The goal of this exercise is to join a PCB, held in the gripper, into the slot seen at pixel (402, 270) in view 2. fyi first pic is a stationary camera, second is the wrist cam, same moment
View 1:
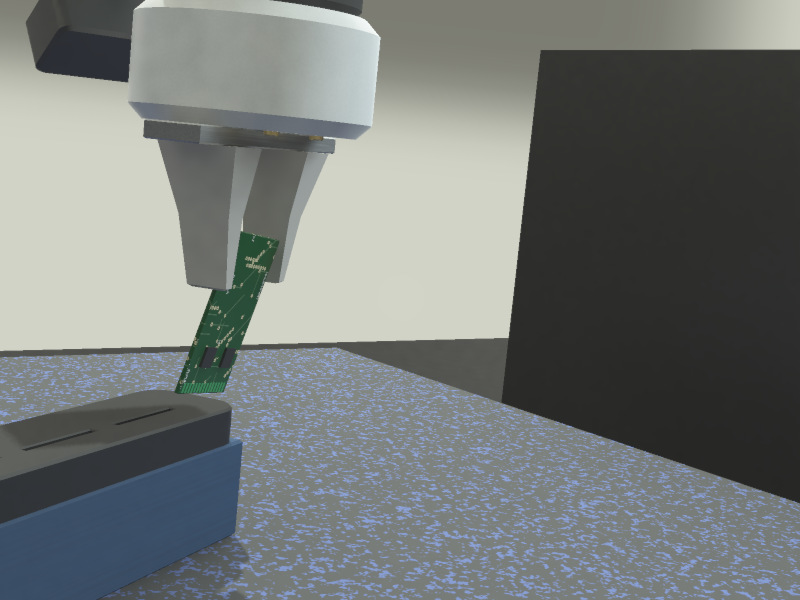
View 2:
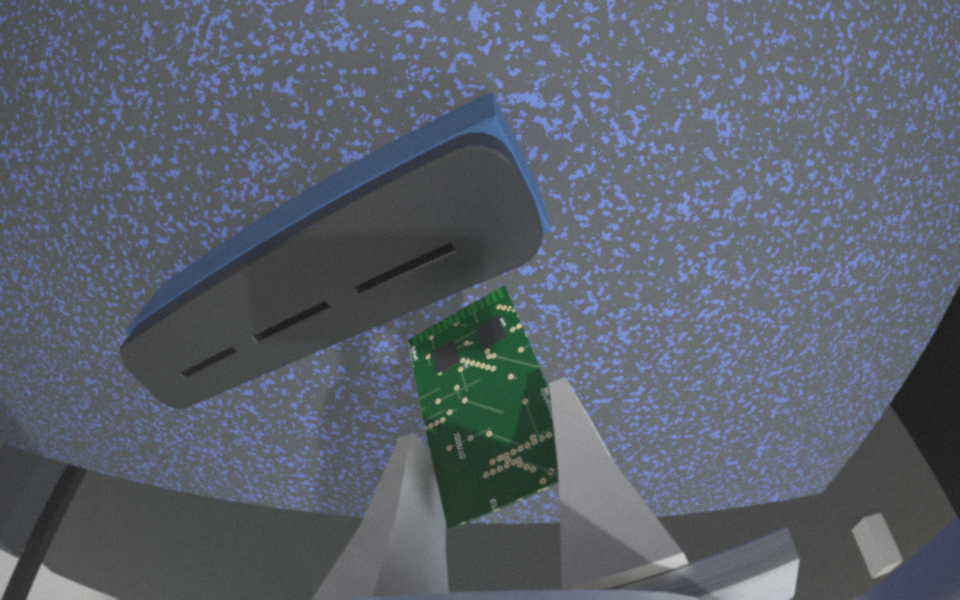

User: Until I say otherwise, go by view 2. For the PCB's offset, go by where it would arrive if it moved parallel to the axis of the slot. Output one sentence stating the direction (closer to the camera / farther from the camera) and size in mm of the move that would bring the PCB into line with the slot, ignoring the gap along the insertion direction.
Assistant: Move it 6.0 mm closer to the camera.
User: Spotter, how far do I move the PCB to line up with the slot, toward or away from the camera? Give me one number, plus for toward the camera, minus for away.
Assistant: +6.0 mm
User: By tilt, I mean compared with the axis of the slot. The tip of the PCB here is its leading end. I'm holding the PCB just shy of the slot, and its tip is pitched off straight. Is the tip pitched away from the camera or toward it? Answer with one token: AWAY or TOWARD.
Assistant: TOWARD
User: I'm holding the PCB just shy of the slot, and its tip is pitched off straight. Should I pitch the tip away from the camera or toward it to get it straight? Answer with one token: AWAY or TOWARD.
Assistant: AWAY
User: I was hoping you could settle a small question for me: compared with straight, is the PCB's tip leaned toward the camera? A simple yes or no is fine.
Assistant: Yes
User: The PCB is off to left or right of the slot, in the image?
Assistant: Right
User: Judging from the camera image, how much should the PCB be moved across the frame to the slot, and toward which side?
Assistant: 17.2 mm toward the left
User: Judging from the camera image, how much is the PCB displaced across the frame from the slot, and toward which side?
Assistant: 17.2 mm toward the right
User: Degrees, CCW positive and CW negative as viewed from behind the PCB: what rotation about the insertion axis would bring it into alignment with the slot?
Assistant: -2°
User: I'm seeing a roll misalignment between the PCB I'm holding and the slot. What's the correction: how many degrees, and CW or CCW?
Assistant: 2° CW
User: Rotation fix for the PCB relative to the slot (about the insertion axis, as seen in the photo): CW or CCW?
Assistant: CW
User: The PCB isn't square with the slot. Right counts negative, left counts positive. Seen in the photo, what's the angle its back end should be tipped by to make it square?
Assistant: 15°
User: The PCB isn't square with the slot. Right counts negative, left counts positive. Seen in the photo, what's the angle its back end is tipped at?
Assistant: -15°
